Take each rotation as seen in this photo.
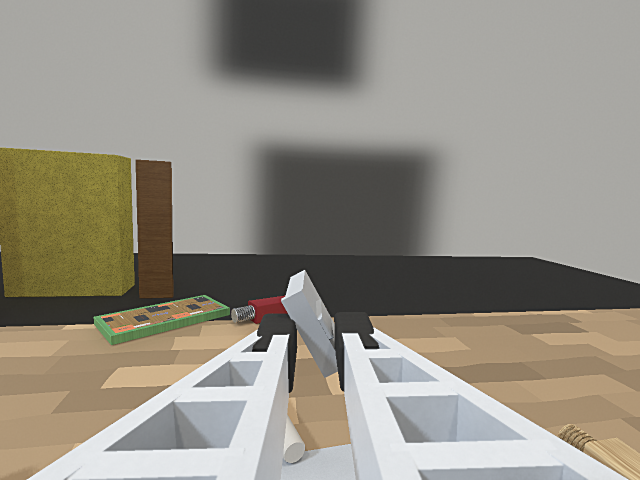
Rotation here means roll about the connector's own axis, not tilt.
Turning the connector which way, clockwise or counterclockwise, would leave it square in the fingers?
clockwise
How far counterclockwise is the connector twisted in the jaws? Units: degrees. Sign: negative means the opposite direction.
27
